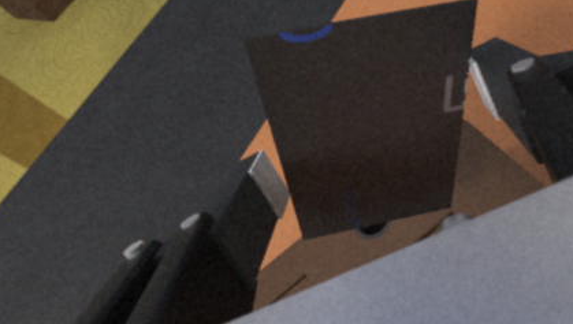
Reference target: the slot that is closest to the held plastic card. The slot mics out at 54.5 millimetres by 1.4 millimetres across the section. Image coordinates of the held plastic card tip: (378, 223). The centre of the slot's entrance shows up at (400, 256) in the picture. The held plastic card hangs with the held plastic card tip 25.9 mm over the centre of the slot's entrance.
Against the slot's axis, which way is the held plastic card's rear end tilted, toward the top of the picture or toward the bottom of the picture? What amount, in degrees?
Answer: Up, 6°

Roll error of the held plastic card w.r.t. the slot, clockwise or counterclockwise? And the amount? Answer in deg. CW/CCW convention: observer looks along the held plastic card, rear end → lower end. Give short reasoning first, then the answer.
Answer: Across its lower end, its midline runs from (307, 238) to (447, 207)
Matched to the slot, that would run from (314, 258) to (436, 190)
So it's rolled about 19° clockwise
Answer: Clockwise, 19°

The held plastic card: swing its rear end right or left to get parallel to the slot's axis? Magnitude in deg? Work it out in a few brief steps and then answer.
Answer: Lower end at (378, 223)
50 mm back along its center line: (371, 126)
If it were straight, that would be at (310, 148)
The difference has a component of 56.7 px right
At about 3.33 px/mm, that's 56.7 / 3.33 = 17.0 mm
Its rear end leans asin(17.0 / 50) = 20° that way, so its lower end points left
Answer: Left, 20°

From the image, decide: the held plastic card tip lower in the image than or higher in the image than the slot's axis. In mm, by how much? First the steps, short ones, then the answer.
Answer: Lower end at (378, 223), slot at (400, 256)
Gap along the axis ≈ 25.9 mm
Pushed straight in, it lands at (403, 250)
Its miss has a component of 5.3 px toward the top of the picture
Scale that way ≈ 2.4 px/mm
Offset = 5.3 / 2.4 = 2.2 mm
Answer: Higher, 2.2 mm

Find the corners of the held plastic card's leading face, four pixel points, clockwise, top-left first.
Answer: (307, 237), (446, 206), (447, 208), (307, 240)

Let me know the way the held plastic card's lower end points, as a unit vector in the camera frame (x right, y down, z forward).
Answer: [0.05, 0.67, 0.74]
